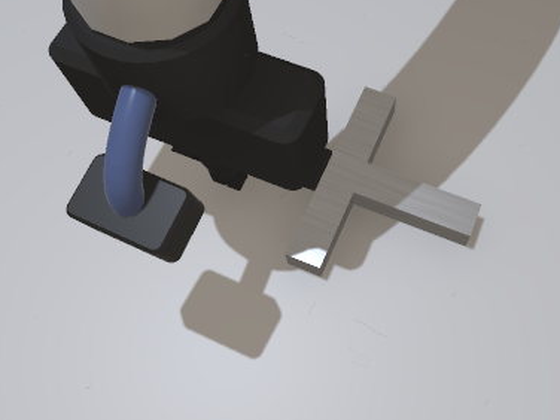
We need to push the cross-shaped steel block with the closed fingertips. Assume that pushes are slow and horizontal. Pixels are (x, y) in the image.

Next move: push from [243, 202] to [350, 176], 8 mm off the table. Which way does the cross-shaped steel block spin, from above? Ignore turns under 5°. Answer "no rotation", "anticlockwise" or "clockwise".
no rotation
